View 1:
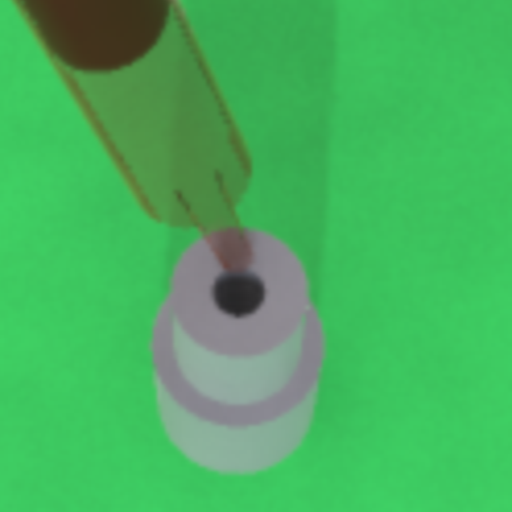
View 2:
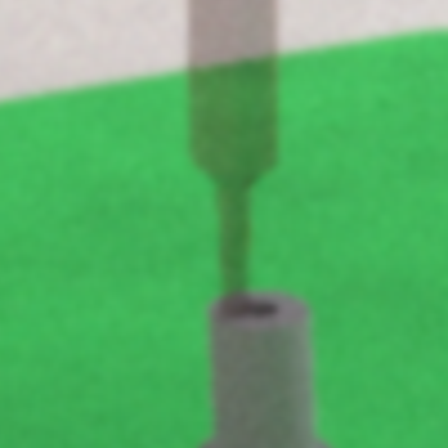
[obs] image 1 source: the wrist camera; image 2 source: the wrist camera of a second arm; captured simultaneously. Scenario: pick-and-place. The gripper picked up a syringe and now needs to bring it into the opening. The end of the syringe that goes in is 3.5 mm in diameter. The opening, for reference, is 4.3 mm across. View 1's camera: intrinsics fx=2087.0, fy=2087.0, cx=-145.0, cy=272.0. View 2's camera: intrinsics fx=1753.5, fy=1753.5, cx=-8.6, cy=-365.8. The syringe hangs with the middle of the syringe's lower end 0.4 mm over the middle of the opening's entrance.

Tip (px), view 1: (236, 256)
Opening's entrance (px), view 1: (238, 291)
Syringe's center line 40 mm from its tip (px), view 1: (118, 38)
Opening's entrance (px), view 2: (258, 309)
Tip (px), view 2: (235, 310)
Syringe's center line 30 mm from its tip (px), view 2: (232, 49)
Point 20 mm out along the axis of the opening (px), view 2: (249, 123)
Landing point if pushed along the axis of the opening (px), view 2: (235, 314)
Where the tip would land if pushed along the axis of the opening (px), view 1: (236, 258)
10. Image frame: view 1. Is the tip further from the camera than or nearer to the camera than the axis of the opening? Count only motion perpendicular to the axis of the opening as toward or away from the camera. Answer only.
Further
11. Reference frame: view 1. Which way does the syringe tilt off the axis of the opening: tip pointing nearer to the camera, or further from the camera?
Nearer
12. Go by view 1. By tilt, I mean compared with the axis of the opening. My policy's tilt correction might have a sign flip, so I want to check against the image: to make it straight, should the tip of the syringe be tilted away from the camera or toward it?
The tip should be tilted away from the camera.
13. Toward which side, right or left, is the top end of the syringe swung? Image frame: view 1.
left
